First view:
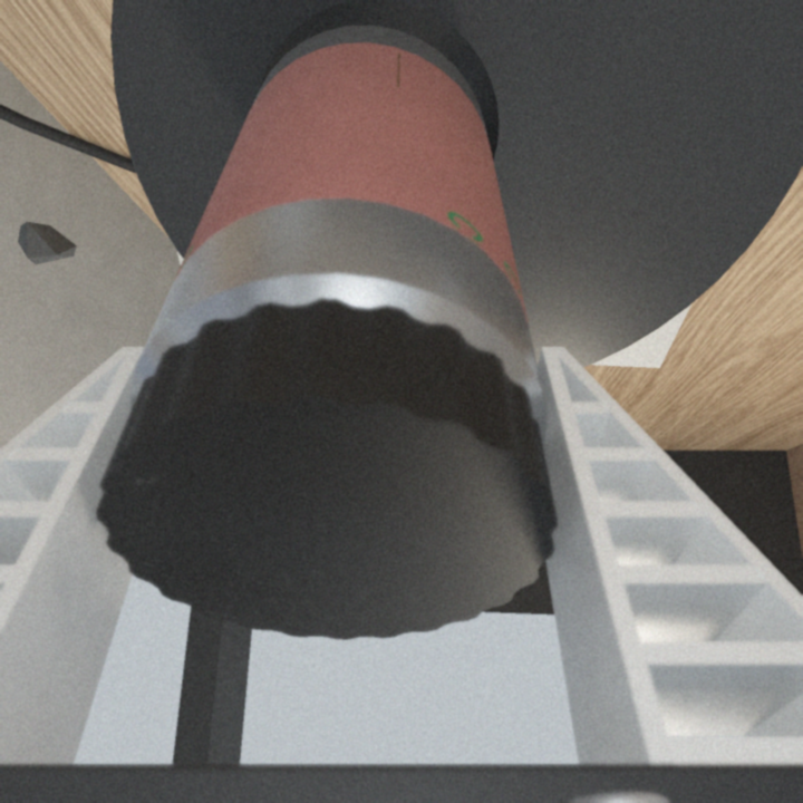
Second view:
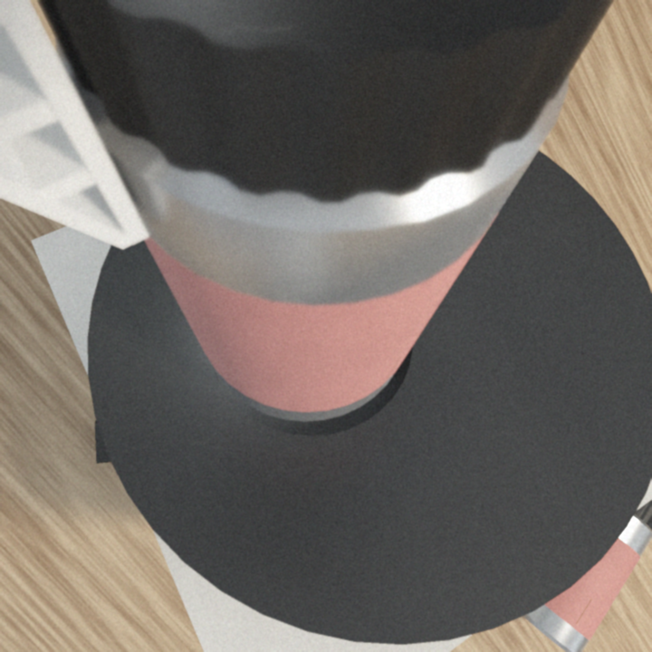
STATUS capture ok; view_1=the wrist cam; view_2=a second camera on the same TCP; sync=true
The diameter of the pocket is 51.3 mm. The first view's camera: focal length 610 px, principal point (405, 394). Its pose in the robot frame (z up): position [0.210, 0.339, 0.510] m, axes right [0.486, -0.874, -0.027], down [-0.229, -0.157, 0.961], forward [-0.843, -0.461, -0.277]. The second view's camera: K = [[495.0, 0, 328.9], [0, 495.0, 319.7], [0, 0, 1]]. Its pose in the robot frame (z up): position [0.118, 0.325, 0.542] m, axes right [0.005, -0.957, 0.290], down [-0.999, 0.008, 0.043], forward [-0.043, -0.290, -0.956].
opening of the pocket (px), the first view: (378, 137)
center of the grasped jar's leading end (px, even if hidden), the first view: (369, 153)
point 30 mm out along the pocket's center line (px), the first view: (373, 209)
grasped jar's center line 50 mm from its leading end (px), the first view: (355, 304)
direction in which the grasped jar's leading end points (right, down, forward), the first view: [0.00, -0.72, 0.69]
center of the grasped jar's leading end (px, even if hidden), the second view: (306, 322)
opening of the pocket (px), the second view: (312, 332)
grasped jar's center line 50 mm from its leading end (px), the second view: (312, 190)
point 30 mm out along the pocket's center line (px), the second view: (316, 277)
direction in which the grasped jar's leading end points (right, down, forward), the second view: [-0.06, 0.38, 0.92]
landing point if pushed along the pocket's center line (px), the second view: (305, 334)
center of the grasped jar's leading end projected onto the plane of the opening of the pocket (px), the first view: (370, 136)
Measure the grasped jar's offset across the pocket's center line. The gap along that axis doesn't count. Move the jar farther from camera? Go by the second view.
Yes
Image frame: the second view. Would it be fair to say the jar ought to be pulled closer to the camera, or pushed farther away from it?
pushed
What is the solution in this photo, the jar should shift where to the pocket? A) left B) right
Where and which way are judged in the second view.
B
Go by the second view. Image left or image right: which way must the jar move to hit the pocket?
Image right
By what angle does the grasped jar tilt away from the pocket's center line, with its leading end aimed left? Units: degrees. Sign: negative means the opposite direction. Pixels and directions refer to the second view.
0
